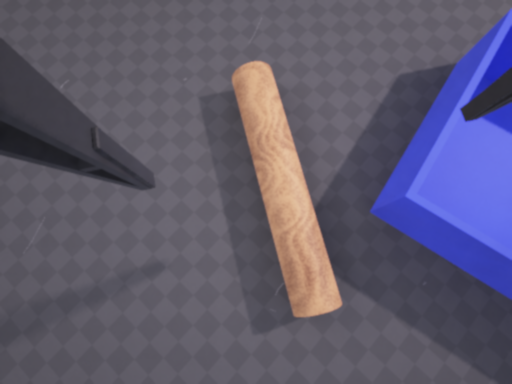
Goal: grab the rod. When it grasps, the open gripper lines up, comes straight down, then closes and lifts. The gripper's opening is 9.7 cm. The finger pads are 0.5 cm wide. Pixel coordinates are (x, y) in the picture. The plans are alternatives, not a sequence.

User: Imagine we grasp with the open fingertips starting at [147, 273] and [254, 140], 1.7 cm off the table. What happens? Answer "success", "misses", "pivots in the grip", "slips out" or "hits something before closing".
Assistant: hits something before closing

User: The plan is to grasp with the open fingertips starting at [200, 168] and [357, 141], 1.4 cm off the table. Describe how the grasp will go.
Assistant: It's held firmly, and lifts cleanly.

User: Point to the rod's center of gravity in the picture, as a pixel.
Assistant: [281, 181]

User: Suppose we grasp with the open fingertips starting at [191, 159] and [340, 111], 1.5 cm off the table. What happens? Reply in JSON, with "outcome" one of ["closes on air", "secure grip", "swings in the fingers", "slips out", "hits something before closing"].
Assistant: {"outcome": "secure grip"}

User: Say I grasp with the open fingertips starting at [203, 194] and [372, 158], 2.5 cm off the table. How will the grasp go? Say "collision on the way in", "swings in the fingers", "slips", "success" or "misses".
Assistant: slips

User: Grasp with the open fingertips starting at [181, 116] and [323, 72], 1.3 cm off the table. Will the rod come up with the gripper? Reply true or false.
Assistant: true

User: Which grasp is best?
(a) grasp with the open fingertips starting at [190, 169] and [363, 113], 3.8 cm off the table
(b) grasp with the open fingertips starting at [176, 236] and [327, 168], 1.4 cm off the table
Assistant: (b)

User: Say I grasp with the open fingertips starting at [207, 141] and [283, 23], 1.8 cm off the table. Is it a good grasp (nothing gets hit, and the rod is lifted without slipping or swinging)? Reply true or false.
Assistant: false
